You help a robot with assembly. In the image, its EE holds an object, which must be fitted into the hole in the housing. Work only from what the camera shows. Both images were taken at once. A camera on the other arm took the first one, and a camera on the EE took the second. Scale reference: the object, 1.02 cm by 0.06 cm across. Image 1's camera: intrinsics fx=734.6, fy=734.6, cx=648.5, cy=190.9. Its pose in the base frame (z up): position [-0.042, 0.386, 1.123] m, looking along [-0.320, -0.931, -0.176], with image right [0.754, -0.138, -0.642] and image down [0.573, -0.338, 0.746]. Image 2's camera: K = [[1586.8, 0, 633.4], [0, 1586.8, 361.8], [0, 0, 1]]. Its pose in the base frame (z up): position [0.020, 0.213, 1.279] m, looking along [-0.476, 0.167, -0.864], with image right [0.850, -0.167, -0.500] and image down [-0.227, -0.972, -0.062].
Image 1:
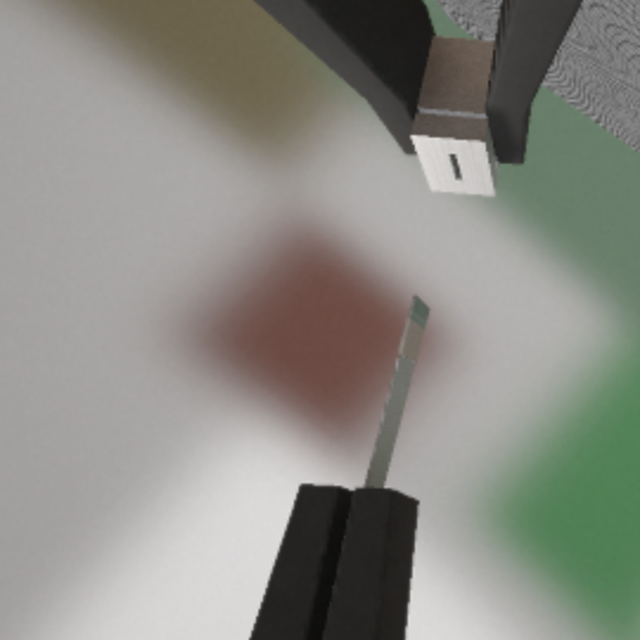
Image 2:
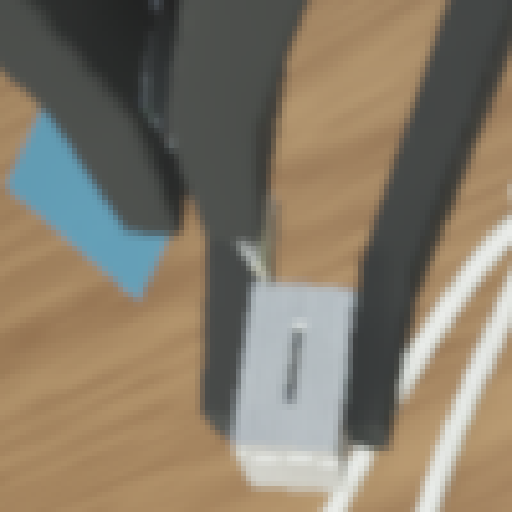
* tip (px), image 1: (422, 301)
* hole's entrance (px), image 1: (456, 167)
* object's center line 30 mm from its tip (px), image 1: (374, 484)
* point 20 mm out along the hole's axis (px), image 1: (438, 261)
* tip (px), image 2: (274, 247)
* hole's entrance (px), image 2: (294, 365)
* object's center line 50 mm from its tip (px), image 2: (166, 75)
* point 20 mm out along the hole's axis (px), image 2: (280, 315)
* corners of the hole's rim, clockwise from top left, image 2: (294, 327), (302, 328), (293, 403), (285, 402)
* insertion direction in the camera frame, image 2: [-0.12, 0.31, 0.94]
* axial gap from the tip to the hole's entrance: 29.5 mm
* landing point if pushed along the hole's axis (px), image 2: (295, 329)
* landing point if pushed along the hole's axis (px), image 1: (450, 155)

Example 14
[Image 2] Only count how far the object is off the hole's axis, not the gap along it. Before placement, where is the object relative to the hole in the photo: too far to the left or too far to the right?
It's too far to the right.

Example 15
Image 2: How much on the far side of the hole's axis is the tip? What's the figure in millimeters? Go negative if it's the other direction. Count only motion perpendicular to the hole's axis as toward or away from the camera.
4.9

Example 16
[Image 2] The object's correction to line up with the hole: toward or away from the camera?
Toward

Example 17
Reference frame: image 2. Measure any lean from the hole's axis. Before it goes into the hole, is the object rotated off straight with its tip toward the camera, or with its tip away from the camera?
It's rotated with its tip away from the camera.

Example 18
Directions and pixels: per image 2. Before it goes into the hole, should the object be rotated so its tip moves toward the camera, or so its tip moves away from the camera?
It should be rotated so its tip moves toward the camera.

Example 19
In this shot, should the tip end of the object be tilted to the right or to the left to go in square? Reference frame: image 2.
It should be tilted to the left.

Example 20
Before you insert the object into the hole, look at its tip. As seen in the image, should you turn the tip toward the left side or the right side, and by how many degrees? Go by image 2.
The left side, 6.1 degrees

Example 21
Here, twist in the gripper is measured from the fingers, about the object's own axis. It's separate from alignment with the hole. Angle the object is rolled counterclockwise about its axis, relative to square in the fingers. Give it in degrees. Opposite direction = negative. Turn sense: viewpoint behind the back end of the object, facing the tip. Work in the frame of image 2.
2.3
